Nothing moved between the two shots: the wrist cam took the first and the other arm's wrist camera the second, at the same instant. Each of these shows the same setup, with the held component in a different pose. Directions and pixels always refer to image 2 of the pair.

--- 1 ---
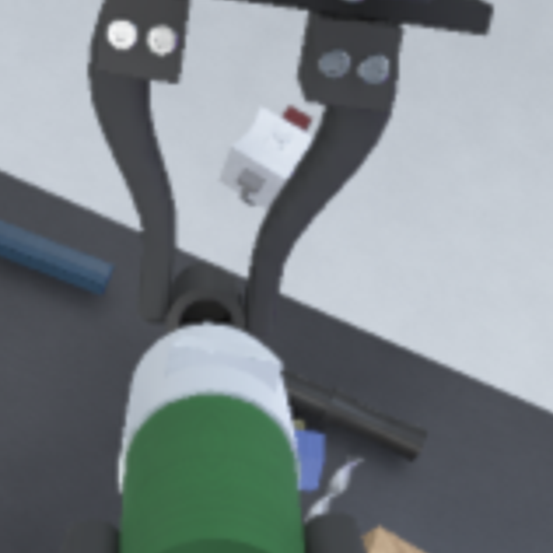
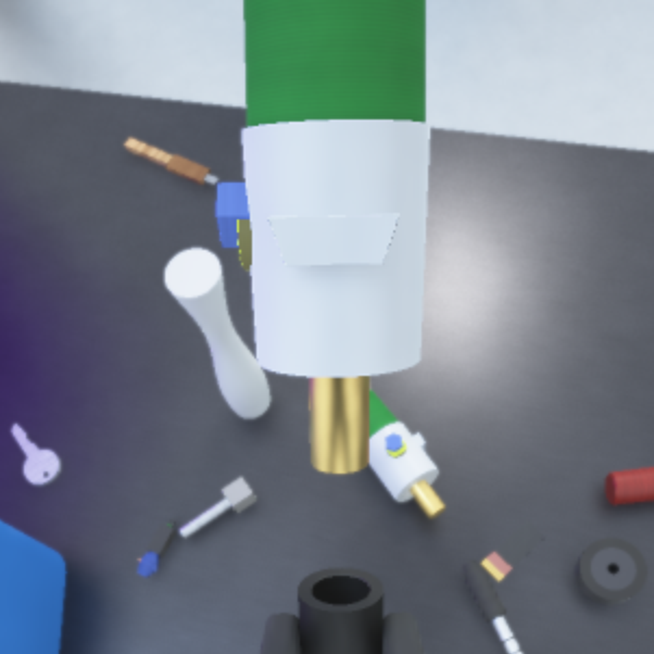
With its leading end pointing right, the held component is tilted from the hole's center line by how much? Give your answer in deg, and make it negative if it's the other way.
0
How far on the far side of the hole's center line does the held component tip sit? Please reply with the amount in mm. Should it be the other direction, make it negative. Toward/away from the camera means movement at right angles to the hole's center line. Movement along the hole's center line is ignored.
0
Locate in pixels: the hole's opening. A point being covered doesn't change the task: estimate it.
(340, 588)

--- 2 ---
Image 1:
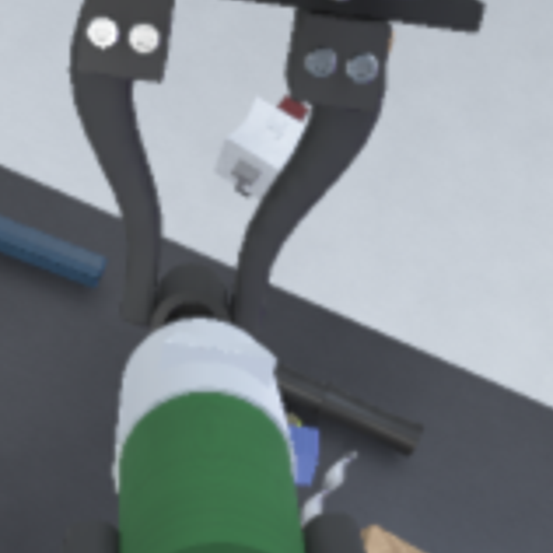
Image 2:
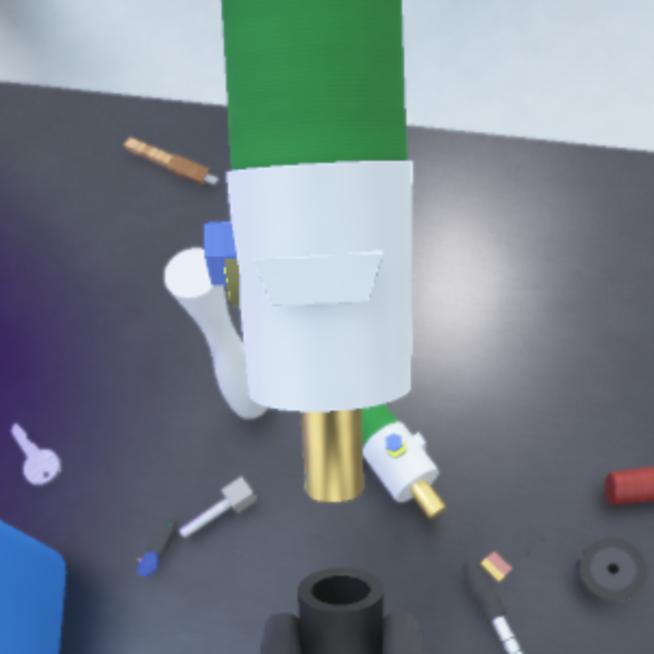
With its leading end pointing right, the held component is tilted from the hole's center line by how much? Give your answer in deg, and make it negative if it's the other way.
2
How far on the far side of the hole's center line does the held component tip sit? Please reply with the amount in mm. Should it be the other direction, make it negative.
-1
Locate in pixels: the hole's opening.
(340, 588)

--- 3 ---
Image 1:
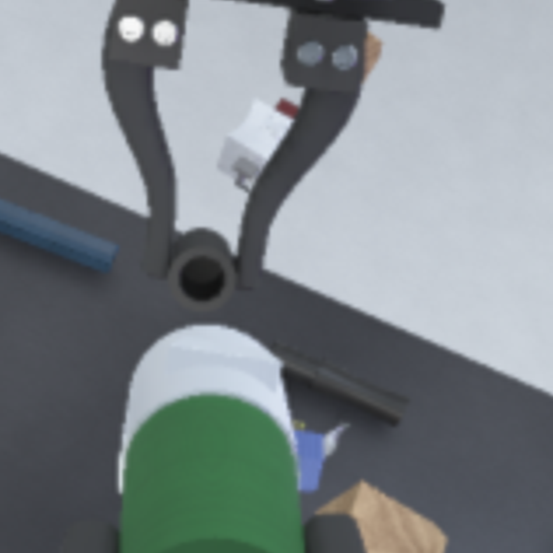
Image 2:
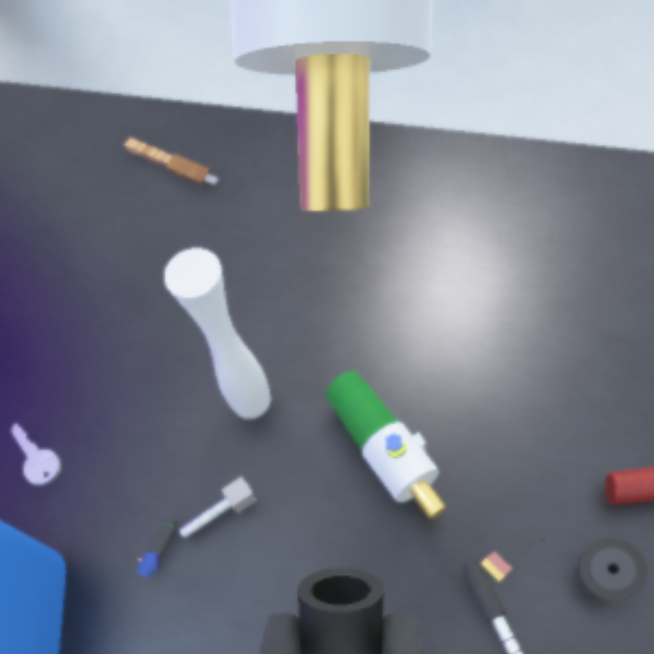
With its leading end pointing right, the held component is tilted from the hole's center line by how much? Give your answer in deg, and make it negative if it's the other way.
0
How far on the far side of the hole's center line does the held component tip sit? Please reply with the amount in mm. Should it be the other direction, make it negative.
0
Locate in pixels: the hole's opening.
(340, 588)

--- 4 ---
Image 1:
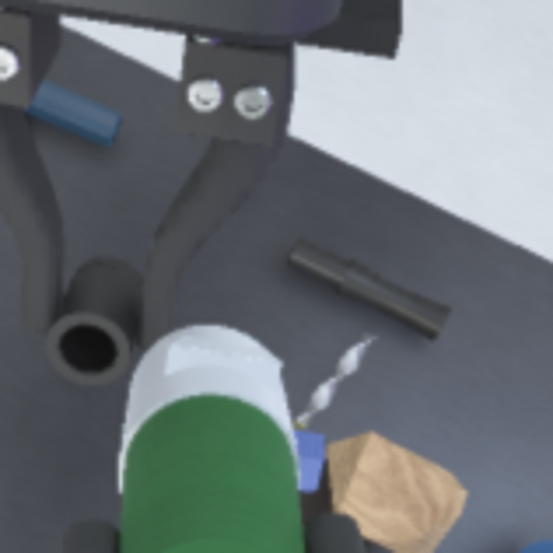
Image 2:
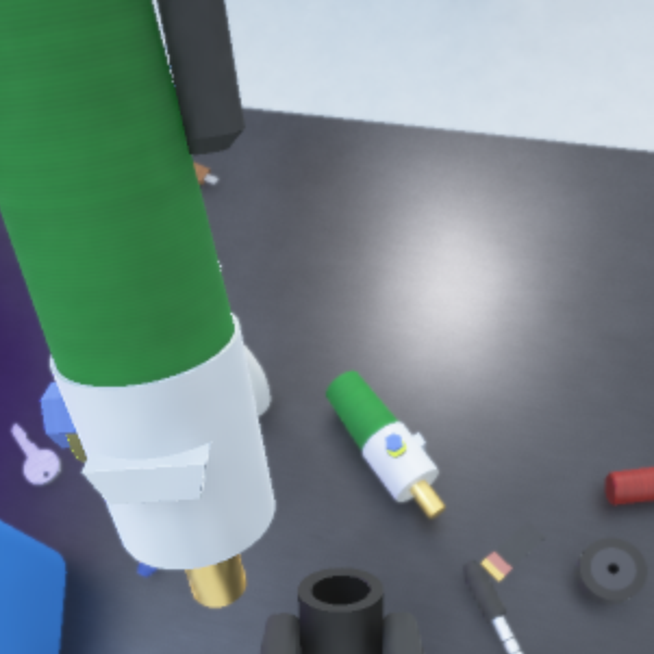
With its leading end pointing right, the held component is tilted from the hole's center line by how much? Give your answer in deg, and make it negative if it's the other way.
6
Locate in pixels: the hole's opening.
(340, 588)
